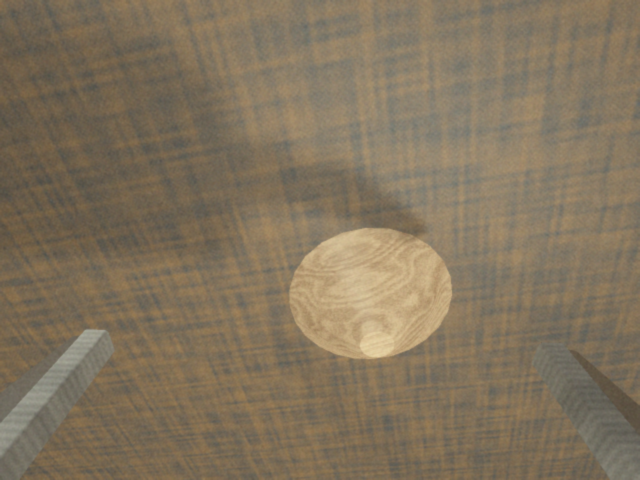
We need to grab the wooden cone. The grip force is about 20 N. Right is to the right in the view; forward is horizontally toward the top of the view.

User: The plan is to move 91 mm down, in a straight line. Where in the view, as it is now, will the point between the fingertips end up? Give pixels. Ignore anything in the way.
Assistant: [325, 210]

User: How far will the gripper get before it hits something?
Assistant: About 53 mm

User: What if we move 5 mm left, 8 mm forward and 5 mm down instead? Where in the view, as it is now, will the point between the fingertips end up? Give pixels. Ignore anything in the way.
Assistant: [301, 306]

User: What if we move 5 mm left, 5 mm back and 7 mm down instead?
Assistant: [303, 339]

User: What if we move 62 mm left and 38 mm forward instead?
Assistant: [25, 205]

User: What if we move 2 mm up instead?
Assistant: [321, 352]

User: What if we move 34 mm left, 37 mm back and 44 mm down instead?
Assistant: [243, 333]

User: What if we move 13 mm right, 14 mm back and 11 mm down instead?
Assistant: [366, 353]

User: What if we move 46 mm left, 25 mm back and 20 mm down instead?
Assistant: [190, 353]

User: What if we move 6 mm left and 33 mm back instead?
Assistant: [302, 427]
